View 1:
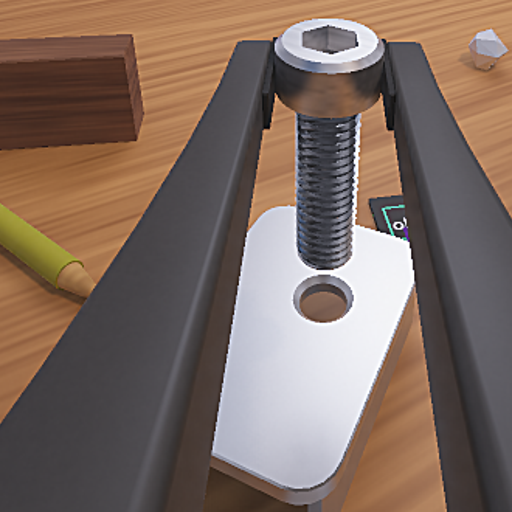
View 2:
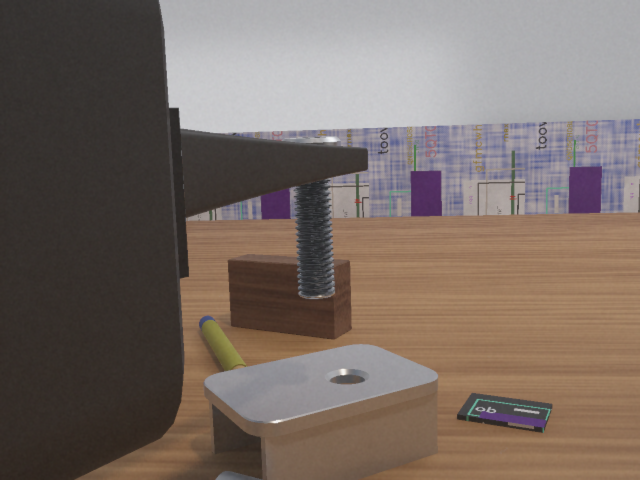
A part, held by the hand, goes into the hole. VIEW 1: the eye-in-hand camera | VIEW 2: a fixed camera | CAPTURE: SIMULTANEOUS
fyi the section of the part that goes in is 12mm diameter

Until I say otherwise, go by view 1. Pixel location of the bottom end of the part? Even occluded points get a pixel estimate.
(324, 249)

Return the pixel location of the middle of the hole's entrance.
(323, 297)

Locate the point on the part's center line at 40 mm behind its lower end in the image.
(328, 83)

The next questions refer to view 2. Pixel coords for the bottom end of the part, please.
(316, 294)

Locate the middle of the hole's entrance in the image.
(347, 376)

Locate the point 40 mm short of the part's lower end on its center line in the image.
(311, 167)

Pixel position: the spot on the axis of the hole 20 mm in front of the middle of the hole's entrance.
(345, 319)

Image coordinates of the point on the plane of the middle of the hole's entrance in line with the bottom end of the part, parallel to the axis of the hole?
(319, 391)

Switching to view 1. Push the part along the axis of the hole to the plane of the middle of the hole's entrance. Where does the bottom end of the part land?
(324, 355)

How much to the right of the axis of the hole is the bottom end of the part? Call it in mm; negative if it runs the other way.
0

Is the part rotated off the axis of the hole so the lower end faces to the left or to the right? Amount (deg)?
Left, 1°

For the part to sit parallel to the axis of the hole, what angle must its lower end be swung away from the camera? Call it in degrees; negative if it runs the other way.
-2

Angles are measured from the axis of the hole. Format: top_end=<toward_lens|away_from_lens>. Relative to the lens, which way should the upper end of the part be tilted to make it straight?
top_end=away_from_lens

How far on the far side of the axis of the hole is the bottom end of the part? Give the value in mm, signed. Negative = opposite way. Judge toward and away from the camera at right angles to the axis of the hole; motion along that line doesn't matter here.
-16

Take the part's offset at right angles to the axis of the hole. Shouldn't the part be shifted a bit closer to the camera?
No

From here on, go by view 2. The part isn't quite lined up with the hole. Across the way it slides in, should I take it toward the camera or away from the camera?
away

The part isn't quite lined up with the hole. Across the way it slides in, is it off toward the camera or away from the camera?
toward
